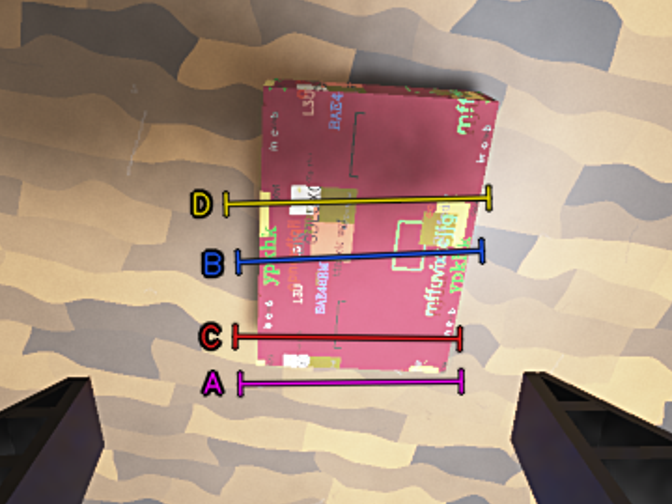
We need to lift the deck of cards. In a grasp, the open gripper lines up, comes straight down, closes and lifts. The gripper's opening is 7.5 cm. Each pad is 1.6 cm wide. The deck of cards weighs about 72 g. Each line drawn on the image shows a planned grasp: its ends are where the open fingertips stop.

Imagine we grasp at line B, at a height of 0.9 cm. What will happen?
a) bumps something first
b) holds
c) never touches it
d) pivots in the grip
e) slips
b
